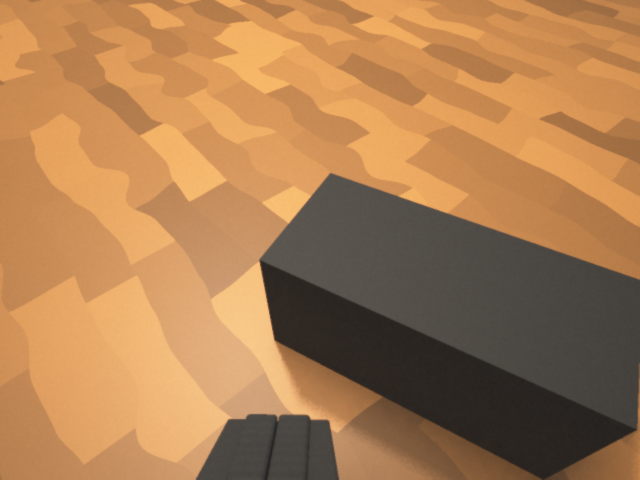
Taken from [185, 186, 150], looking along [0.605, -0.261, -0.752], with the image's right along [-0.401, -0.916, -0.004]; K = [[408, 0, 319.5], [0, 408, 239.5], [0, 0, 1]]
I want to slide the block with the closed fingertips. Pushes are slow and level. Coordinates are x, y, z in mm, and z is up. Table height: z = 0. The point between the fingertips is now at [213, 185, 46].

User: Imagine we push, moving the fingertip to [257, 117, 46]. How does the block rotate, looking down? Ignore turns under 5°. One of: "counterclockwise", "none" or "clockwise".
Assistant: clockwise

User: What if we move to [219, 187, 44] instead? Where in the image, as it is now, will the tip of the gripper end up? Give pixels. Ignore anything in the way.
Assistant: [262, 432]

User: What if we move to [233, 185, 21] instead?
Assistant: [263, 406]

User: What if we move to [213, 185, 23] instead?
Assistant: [285, 470]

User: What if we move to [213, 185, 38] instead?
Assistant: [281, 456]

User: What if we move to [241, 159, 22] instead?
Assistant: [328, 352]

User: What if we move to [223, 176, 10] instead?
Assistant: [303, 433]

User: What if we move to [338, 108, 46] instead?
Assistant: [342, 110]
